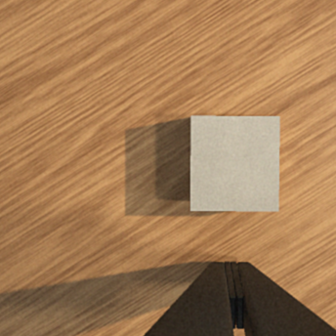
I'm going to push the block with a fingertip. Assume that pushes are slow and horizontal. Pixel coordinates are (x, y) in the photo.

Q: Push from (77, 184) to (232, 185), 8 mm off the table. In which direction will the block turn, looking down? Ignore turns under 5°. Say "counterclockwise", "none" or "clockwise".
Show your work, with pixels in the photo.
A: In the photo, it goes mostly right.
The center of mass is at (233, 161).
The push's line passes below the center of mass.
Pushing right, below the center of mass, turns it counterclockwise.
Answer: counterclockwise
